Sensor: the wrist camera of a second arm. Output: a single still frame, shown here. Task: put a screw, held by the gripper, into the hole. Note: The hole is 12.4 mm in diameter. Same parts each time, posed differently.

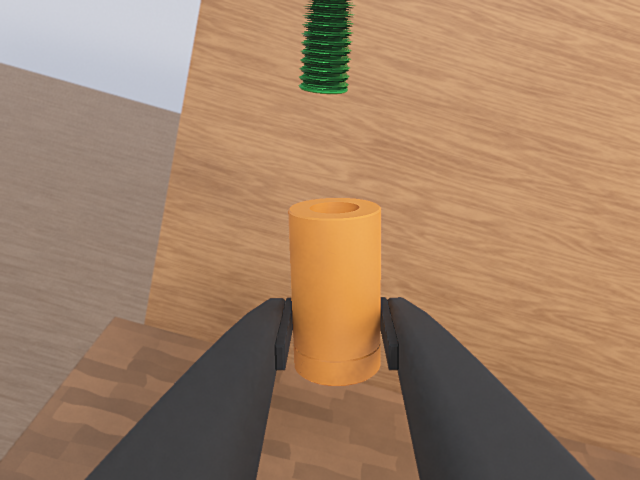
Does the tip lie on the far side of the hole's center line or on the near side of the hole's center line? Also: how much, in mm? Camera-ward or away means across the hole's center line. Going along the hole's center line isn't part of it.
0 mm

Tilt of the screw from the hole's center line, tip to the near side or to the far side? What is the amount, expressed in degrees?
8 deg to the far side

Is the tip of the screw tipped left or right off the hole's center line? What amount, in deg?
6 deg left

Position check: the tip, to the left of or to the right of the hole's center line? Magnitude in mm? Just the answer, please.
2 mm left
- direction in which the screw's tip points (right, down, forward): [-0.07, 0.91, 0.41]
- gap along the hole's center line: 28 mm

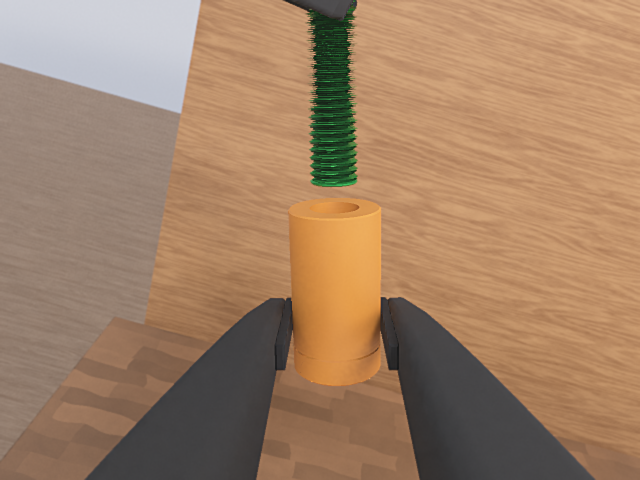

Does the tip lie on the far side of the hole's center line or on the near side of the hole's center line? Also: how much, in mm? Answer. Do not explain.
0 mm

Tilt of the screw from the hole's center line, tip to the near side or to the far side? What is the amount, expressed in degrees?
0 deg

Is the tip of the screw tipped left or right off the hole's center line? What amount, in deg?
0 deg

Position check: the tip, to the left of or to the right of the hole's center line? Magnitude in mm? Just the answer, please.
0 mm
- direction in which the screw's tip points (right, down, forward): [0.02, 0.96, 0.28]
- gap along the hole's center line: 6 mm

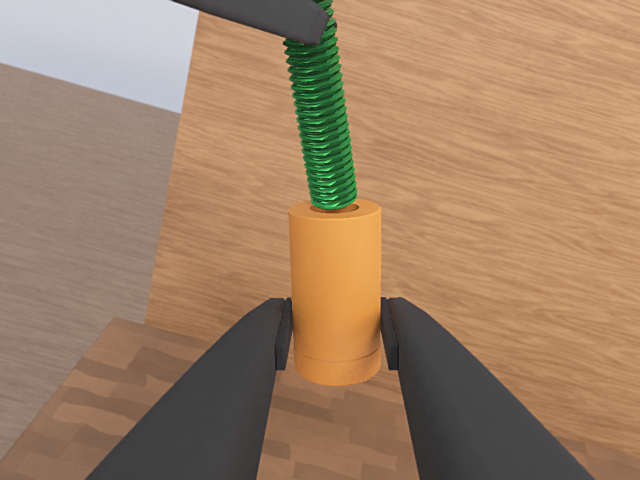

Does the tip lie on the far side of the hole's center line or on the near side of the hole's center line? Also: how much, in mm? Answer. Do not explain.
0 mm

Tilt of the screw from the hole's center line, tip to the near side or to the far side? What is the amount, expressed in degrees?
16 deg to the far side

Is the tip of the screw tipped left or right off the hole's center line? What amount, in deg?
7 deg right

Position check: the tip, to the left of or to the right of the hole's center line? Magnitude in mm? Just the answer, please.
0 mm
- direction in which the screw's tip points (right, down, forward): [0.15, 0.83, 0.53]
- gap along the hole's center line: 2 mm

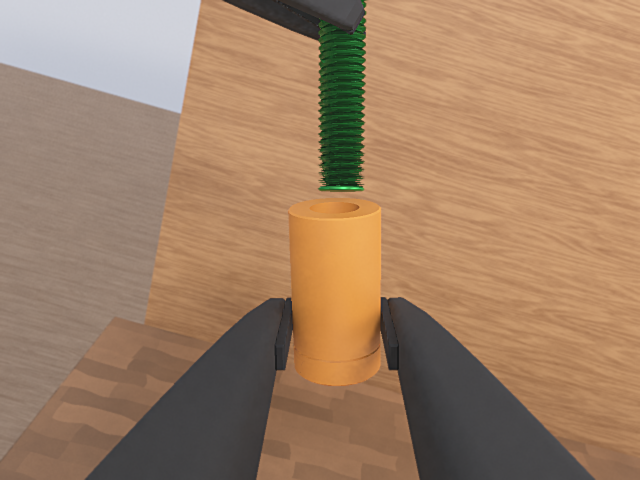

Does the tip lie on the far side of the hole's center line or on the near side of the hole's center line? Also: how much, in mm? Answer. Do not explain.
2 mm to the far side

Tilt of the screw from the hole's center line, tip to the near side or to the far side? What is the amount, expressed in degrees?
14 deg to the near side

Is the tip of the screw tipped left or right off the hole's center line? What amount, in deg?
1 deg left

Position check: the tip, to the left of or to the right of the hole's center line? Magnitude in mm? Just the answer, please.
2 mm right
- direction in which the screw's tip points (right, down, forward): [-0.01, 1.00, 0.04]
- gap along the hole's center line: 4 mm

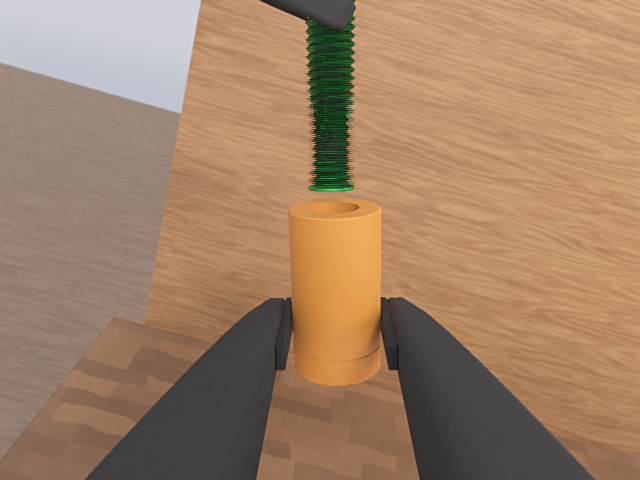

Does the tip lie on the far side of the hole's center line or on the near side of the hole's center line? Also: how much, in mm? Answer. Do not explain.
1 mm to the near side

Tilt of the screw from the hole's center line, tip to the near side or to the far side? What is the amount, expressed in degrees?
7 deg to the near side

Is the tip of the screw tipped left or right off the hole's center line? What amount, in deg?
1 deg left

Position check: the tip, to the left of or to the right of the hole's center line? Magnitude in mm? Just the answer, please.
1 mm left
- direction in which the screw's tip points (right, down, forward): [0.01, 0.99, 0.16]
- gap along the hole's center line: 5 mm

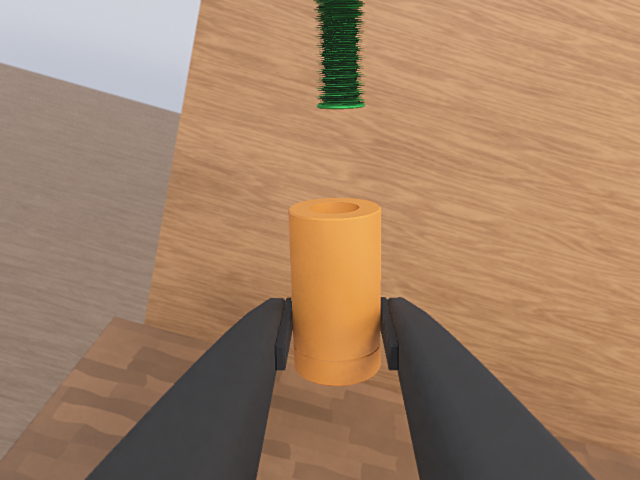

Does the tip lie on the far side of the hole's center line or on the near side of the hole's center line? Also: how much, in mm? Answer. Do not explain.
0 mm

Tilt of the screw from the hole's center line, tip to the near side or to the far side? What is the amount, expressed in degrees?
1 deg to the far side

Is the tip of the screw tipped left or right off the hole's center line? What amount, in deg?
0 deg

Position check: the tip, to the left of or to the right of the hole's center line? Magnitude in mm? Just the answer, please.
2 mm right
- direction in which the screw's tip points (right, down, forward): [0.03, 0.96, 0.29]
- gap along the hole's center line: 24 mm

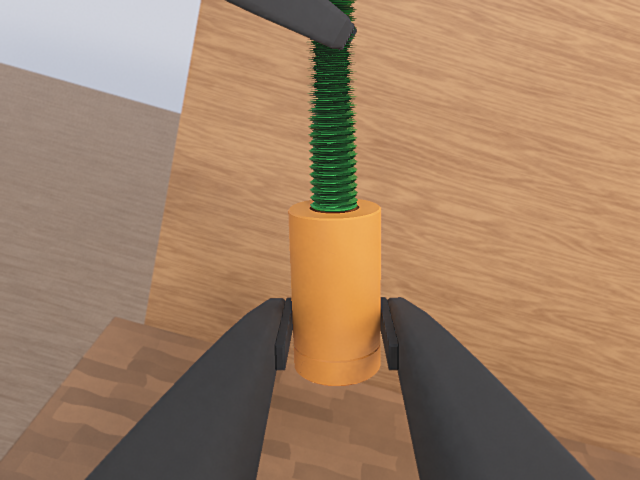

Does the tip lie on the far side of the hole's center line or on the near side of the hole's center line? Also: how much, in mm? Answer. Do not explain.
0 mm

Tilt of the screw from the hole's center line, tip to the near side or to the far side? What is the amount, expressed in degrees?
0 deg

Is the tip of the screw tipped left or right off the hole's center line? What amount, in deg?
0 deg

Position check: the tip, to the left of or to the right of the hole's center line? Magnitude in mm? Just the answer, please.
0 mm
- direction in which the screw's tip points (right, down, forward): [0.02, 0.96, 0.28]
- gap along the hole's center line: 0 mm

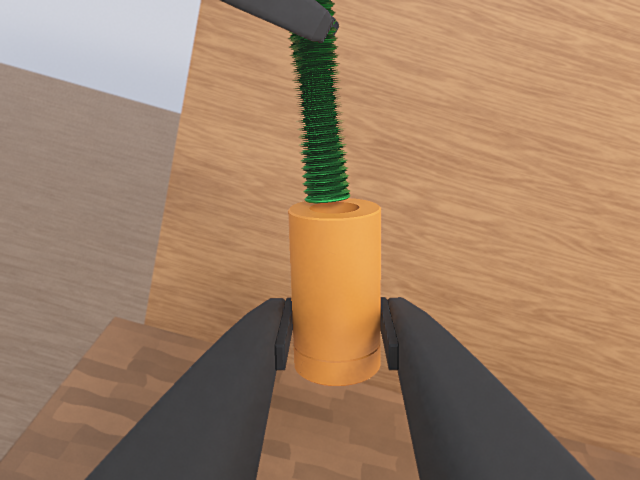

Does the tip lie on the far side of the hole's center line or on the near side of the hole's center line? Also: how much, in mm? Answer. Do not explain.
2 mm to the far side

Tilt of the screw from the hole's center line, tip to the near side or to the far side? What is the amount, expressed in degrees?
4 deg to the near side

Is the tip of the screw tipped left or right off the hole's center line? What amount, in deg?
4 deg right

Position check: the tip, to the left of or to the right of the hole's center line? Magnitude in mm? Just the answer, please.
2 mm left
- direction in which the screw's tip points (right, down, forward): [0.09, 0.97, 0.22]
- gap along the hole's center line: 2 mm
